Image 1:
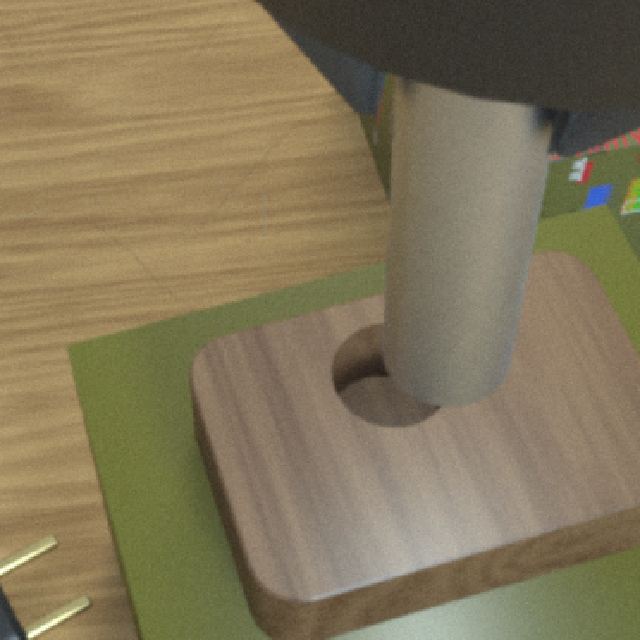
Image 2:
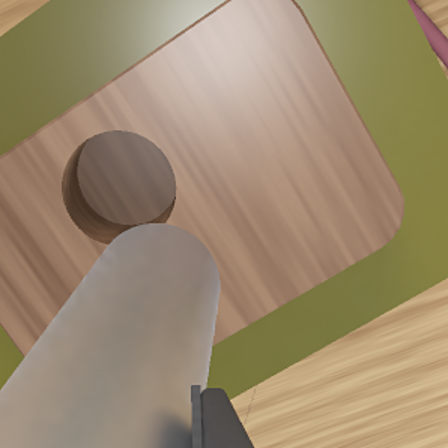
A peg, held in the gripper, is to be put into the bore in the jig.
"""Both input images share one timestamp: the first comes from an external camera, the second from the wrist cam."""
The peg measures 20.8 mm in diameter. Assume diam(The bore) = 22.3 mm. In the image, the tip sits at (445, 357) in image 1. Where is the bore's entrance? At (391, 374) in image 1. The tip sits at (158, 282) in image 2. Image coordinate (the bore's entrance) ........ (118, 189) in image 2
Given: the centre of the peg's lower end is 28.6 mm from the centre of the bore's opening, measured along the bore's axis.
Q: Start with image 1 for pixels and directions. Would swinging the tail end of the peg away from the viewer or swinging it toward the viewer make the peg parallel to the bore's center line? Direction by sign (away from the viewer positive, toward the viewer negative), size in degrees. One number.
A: -0.8
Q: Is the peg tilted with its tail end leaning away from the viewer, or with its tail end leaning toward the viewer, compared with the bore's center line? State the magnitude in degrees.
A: 0.8° away
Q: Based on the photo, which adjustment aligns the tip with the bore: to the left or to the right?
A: left
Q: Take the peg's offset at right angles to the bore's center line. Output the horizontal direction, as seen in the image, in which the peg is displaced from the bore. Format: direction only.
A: right
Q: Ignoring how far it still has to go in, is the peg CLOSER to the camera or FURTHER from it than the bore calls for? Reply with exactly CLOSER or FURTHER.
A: CLOSER
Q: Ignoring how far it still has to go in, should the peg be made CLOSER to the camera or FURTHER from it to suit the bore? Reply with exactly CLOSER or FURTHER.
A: FURTHER
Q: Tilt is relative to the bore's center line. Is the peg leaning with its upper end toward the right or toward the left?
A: Its upper end is leaning toward the left.
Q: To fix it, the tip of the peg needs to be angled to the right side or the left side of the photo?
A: It needs to be angled to the left side.
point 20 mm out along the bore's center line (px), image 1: (399, 317)
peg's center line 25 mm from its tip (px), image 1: (456, 270)
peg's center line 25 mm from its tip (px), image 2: (140, 326)
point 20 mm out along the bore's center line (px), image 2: (106, 208)
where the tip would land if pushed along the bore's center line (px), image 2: (167, 244)
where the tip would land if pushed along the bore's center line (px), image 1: (429, 436)
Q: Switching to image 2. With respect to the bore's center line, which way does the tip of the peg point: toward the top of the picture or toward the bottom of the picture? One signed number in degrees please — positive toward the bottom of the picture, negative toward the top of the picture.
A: 0.7
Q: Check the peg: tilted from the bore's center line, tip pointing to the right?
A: yes
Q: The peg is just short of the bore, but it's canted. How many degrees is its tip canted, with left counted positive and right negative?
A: -2.3°
